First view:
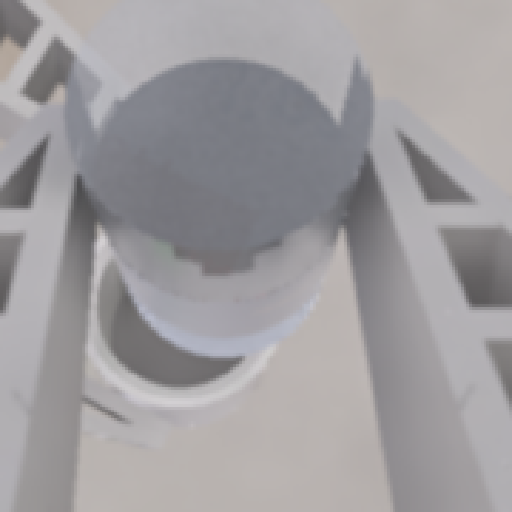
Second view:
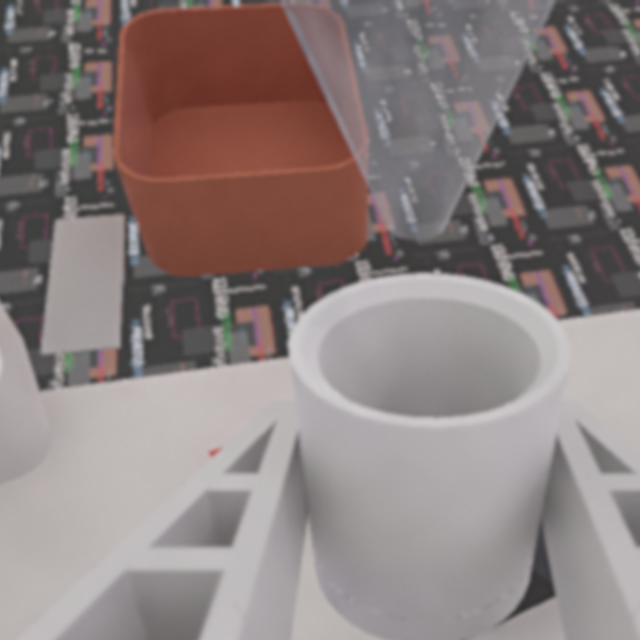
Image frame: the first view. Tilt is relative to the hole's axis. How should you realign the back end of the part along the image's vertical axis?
Tilt it down

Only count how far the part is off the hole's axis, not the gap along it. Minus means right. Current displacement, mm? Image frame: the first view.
-8 mm

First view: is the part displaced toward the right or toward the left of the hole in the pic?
toward the right

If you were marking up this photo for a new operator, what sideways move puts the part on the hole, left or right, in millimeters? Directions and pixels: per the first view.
Left, 8 mm

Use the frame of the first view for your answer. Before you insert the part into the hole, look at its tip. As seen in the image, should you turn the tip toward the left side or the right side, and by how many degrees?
The left side, 2 degrees

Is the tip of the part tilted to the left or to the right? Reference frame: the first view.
The tip is tilted to the right.

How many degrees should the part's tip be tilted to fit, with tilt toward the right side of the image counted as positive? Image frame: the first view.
-2°

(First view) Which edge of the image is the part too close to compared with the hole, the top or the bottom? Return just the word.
bottom
